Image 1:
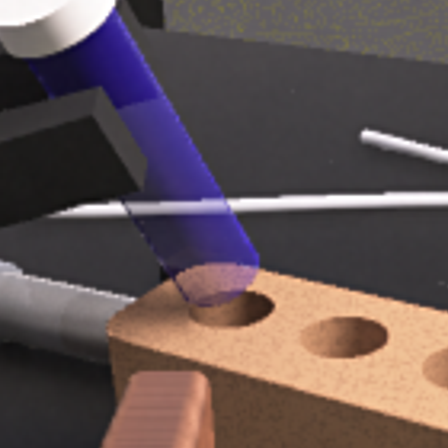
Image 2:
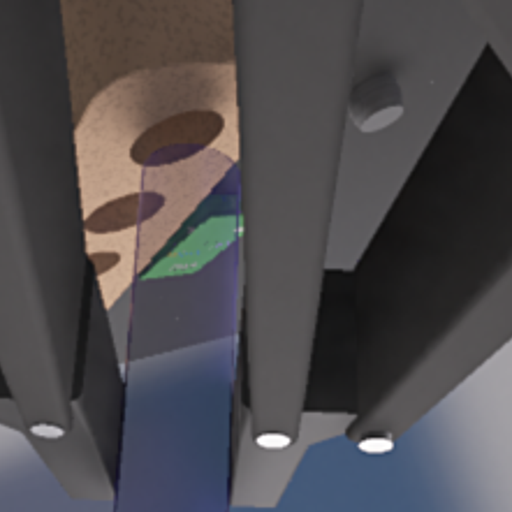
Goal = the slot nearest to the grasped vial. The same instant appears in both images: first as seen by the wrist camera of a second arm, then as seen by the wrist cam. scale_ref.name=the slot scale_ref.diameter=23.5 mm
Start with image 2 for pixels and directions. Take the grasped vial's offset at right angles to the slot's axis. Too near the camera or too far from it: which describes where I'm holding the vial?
Too near the camera.

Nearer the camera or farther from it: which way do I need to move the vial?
Farther from it.

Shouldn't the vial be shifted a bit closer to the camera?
No

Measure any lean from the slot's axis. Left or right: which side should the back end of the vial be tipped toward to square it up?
Right

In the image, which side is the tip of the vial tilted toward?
Right

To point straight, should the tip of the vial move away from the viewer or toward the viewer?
toward
